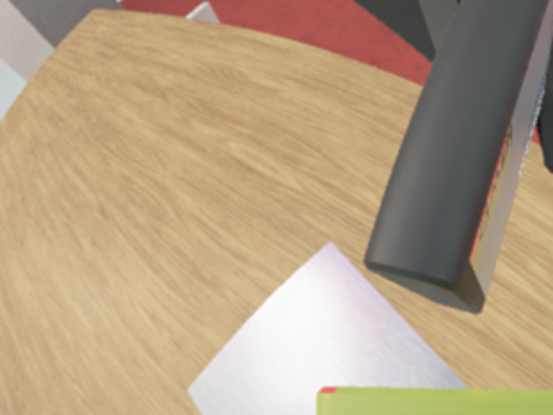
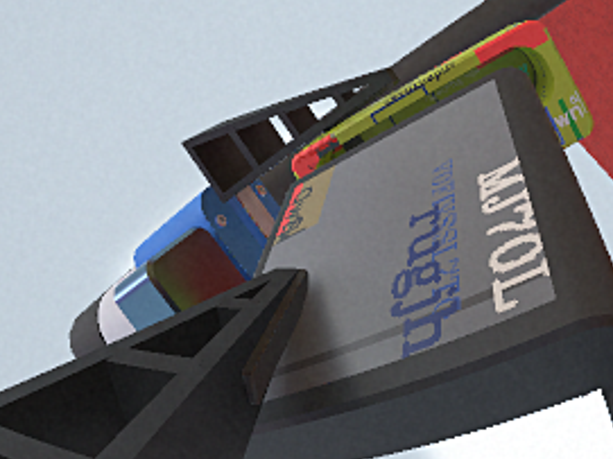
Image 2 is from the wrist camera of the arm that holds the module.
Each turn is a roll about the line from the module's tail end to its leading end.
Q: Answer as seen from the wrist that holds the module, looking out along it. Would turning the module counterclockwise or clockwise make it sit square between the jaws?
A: clockwise
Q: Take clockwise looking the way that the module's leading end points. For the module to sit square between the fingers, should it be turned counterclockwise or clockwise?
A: clockwise
